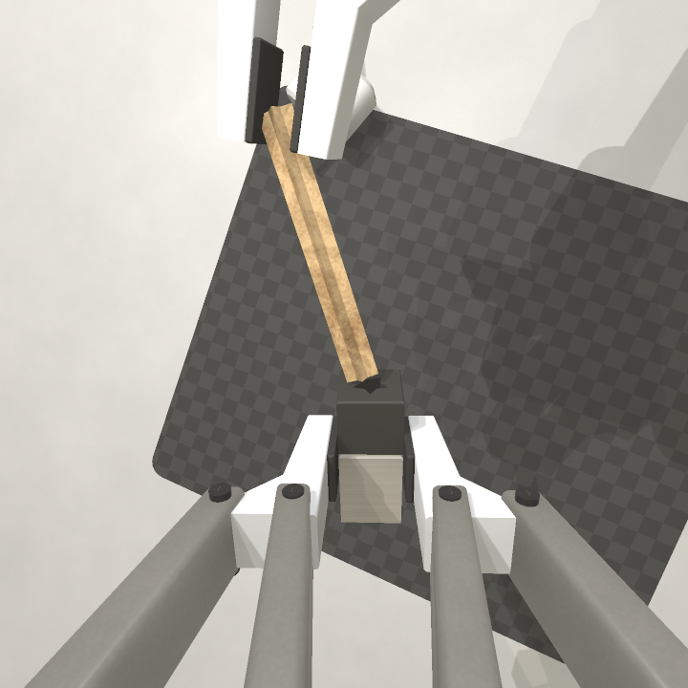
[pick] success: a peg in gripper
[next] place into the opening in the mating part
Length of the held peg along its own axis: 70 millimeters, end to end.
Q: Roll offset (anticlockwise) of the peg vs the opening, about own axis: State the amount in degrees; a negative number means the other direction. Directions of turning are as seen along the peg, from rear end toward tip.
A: 0

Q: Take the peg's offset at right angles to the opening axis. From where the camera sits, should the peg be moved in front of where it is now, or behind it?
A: in front

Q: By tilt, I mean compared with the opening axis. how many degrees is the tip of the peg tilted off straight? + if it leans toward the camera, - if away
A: +13°

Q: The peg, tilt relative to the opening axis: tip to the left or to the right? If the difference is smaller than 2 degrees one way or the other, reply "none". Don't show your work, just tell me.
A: Right

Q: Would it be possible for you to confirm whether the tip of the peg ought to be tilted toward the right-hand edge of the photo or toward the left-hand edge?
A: It ought to be tilted toward the left-hand edge.
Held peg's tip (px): (363, 376)
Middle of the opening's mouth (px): (370, 384)
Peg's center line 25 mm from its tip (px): (334, 288)
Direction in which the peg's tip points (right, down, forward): [0.31, 0.93, 0.18]
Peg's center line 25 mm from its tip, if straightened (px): (361, 288)
